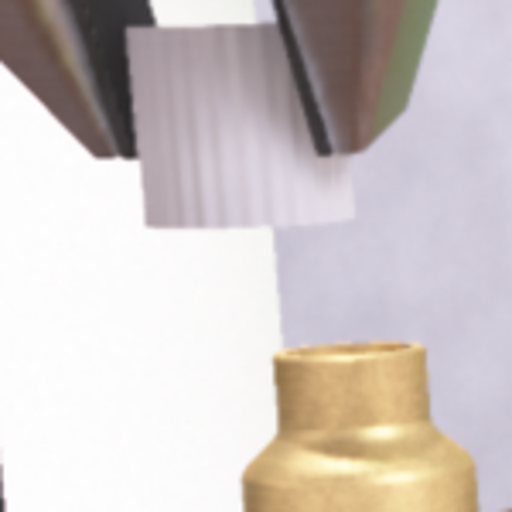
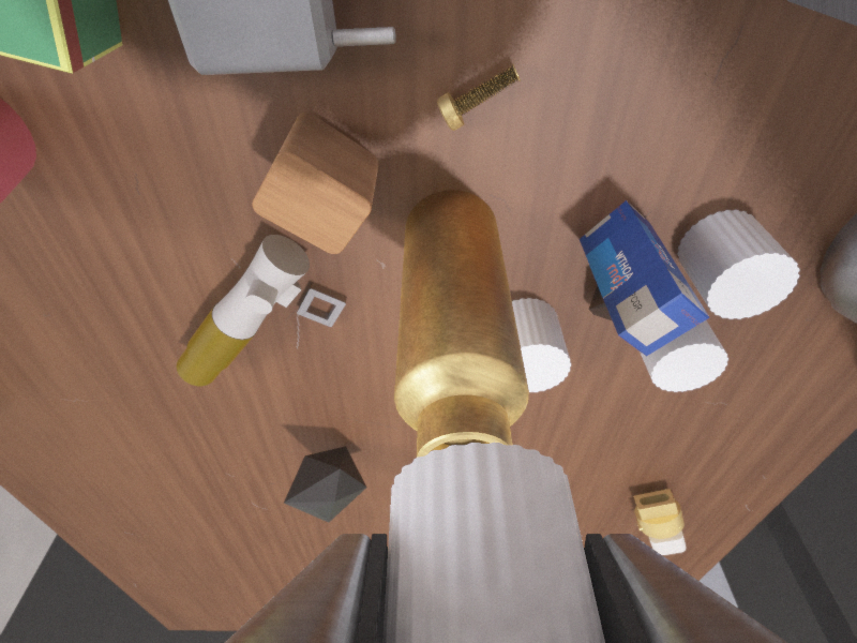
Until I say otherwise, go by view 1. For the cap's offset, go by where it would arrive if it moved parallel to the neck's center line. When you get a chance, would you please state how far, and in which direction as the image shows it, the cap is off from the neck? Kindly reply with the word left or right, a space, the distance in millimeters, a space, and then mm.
left 13.6 mm
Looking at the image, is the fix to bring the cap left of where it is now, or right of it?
The fix is to bring it right.
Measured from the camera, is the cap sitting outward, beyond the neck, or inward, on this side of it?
Inward
